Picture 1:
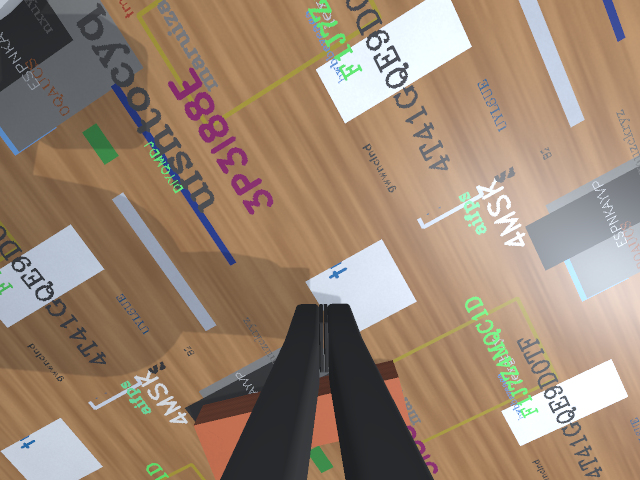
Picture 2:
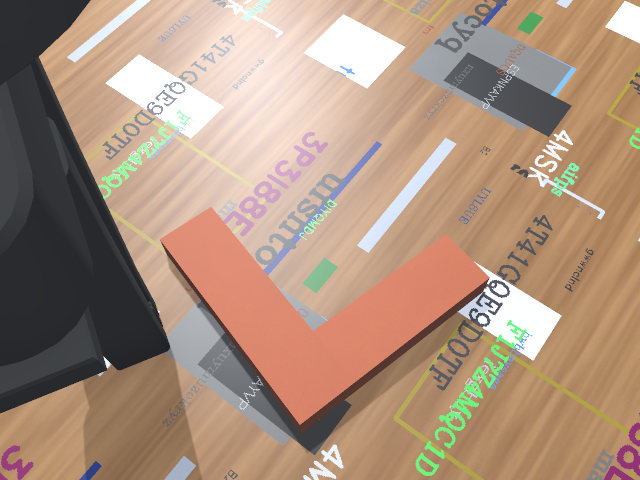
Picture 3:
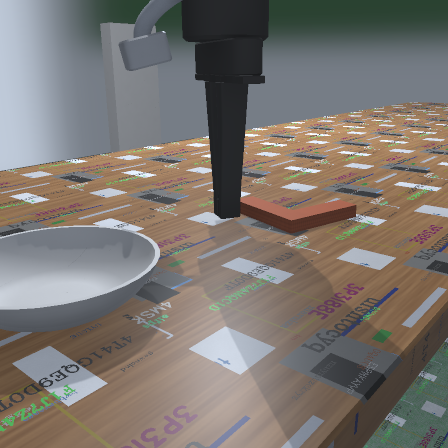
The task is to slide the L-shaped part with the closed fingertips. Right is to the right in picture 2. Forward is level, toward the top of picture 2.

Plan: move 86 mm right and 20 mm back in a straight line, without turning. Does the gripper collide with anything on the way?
Yes.
